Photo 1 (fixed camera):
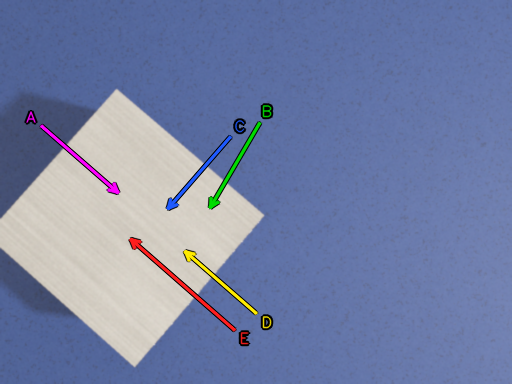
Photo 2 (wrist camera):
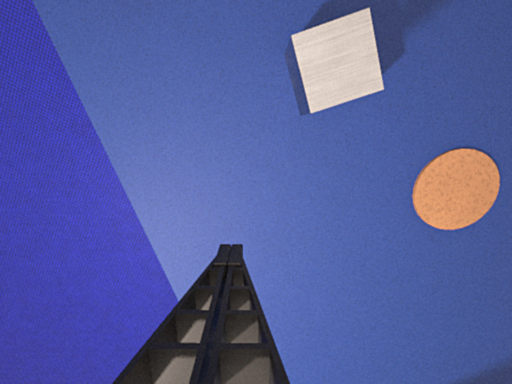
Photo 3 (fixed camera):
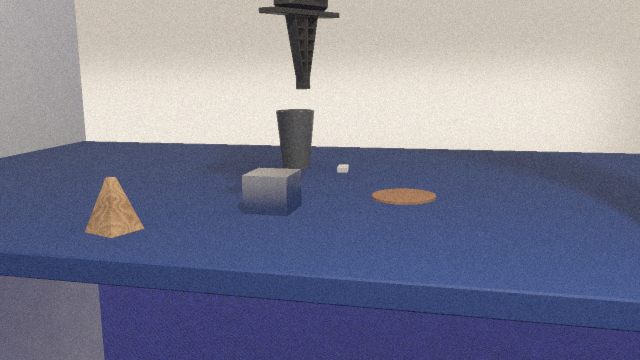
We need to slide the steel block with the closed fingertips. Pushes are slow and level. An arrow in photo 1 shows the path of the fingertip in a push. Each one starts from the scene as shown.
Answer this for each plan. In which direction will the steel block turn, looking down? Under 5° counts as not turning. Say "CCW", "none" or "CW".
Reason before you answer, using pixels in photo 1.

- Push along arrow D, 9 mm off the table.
Center of mass: (144, 225)
Path: (255, 313) to (185, 251)
The line of the push goes through the center of mass.
That leaves almost no lever to turn it.
Answer: none

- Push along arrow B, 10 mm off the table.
Center of mass: (144, 225)
Path: (259, 123) to (210, 207)
Looking along the push, its line passes 17 mm left of the center of mass.
Pushing on the left turns it clockwise.
Answer: CW
